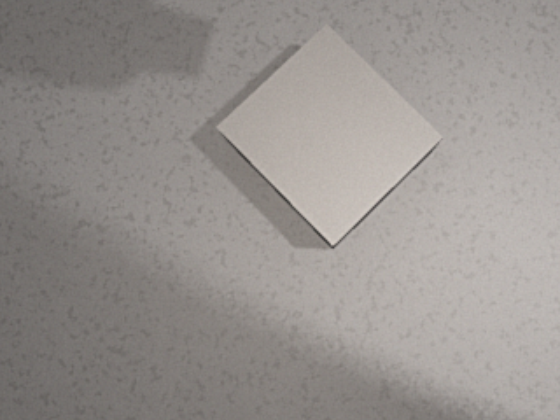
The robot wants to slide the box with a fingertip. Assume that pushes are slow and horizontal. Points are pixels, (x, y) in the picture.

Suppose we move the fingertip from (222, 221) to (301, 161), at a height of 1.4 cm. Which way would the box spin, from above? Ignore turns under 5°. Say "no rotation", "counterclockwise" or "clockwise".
no rotation
